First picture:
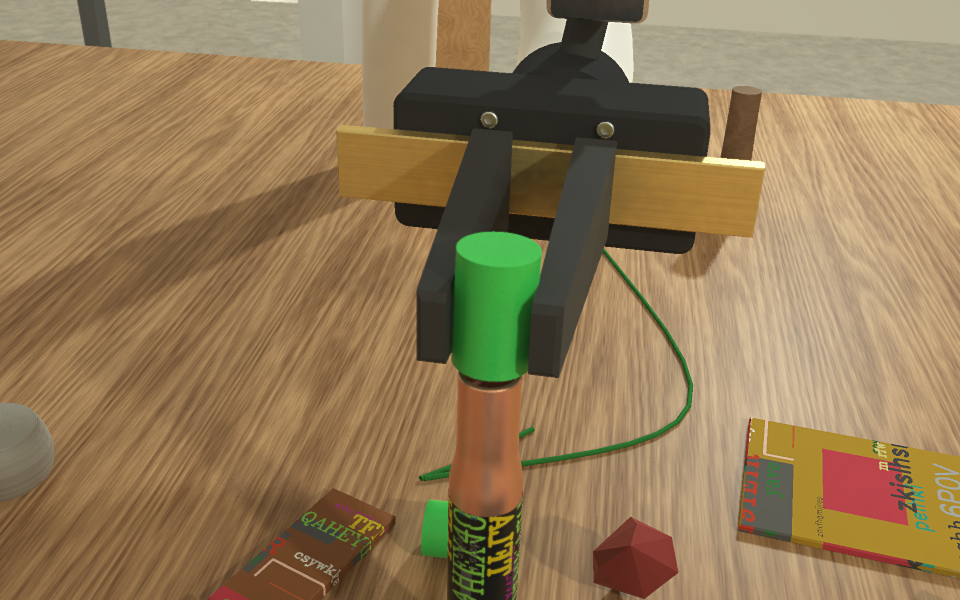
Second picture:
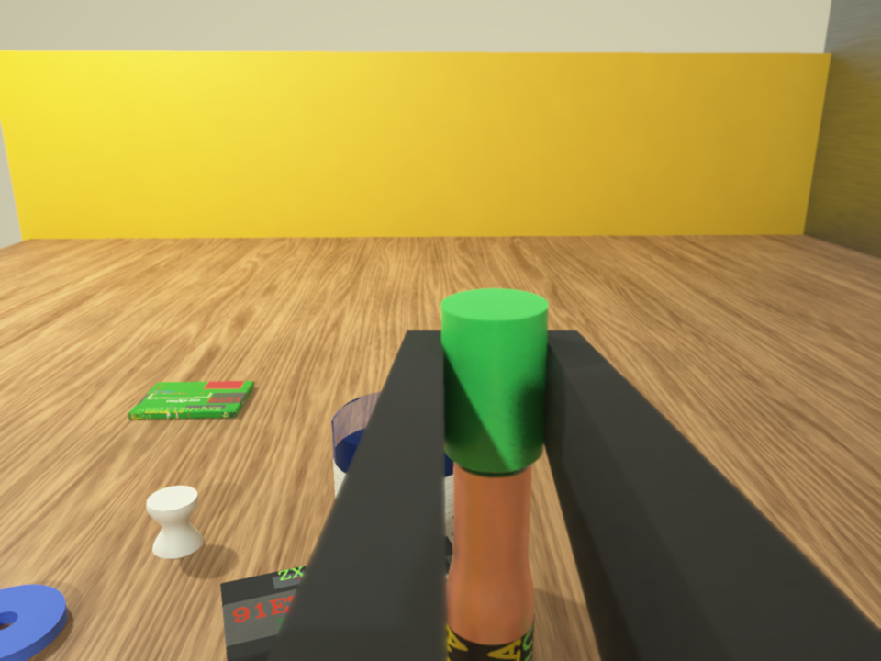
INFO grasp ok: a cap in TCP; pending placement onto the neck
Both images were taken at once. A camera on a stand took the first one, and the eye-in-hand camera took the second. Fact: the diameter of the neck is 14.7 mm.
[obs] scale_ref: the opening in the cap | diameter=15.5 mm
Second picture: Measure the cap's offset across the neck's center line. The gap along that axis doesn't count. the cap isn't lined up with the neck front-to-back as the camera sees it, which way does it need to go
back, away from the camera
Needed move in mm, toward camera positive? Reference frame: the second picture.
-1.1 mm
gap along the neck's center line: 2.6 mm
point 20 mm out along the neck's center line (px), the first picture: (493, 295)
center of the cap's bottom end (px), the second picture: (493, 447)
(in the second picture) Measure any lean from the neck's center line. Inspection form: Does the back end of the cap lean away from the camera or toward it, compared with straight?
The back end leans 2° toward the camera.
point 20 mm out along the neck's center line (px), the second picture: (495, 356)
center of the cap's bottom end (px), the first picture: (491, 360)
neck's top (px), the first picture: (490, 372)
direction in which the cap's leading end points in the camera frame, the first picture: [-0.05, 0.89, 0.46]
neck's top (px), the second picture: (492, 457)
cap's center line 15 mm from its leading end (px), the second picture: (493, 372)
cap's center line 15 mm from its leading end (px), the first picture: (495, 301)
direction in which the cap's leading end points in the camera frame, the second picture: [0.02, 0.94, 0.34]
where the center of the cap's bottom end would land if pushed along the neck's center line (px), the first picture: (491, 370)
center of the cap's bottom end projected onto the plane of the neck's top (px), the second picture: (493, 459)
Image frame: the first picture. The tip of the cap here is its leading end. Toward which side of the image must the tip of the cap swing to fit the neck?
Right
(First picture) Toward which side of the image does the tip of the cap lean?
Left
